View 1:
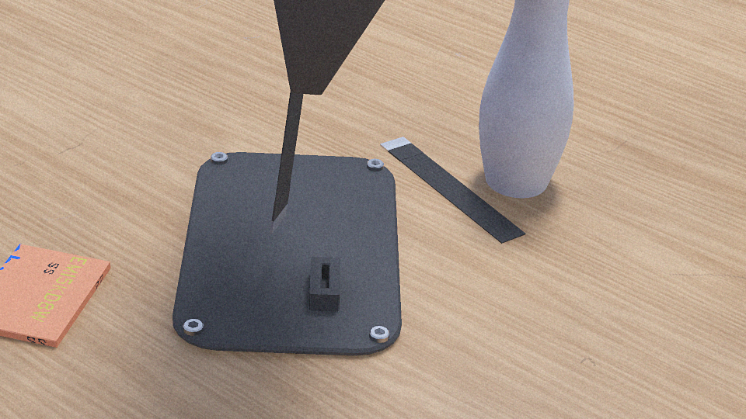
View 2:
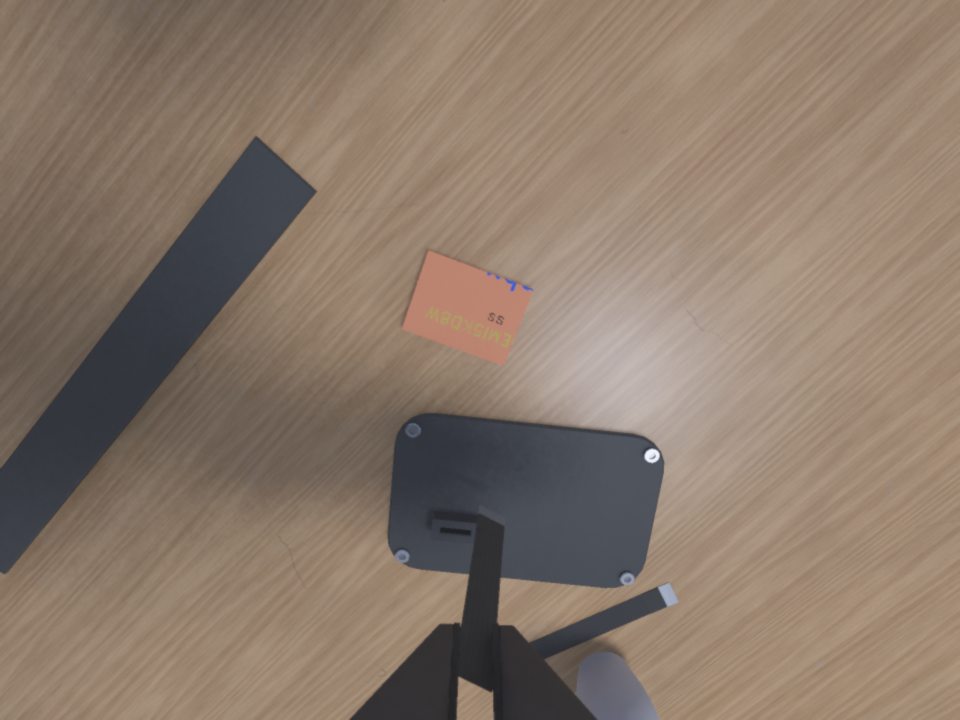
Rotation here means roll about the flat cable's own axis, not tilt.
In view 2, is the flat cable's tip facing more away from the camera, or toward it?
Away

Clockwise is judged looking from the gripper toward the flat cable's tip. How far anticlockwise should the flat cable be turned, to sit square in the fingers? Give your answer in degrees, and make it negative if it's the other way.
27
